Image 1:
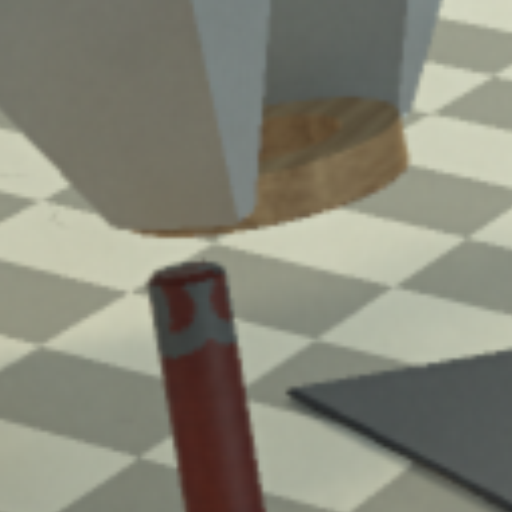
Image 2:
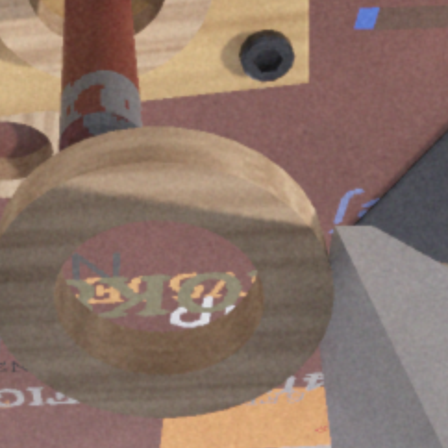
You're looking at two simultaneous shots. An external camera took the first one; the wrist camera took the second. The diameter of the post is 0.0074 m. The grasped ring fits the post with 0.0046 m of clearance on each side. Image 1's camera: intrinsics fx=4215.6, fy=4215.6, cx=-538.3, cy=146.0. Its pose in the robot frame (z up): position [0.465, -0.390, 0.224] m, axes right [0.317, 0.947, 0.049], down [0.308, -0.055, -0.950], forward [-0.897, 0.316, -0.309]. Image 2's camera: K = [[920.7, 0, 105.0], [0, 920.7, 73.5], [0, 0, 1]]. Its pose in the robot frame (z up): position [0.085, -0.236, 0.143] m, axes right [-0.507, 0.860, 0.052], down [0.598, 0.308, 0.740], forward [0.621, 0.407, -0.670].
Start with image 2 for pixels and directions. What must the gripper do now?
Swing the grasped ring's back end 4° right, pivoting on its leading end. Move the grasped ring 0.004 m left and 0.007 m toward the camera. Then guide it straight on.
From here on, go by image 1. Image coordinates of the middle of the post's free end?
[185, 269]
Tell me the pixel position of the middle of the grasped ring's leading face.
[262, 191]
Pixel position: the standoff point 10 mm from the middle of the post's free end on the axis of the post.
[168, 164]
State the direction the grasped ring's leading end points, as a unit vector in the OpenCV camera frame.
[0.24, 0.95, 0.19]
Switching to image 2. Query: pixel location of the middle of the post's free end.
[101, 152]
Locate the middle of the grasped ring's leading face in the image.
[158, 260]
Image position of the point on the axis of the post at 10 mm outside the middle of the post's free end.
[104, 231]
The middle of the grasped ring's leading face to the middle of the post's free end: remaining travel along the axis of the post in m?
0.006 m
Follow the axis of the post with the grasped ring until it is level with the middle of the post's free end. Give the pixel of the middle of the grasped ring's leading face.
[153, 212]
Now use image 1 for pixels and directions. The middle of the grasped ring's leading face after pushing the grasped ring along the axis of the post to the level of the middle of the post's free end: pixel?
[272, 255]
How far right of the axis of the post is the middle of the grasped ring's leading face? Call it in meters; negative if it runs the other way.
0.008
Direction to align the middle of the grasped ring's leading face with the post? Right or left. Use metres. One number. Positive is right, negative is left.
-0.008
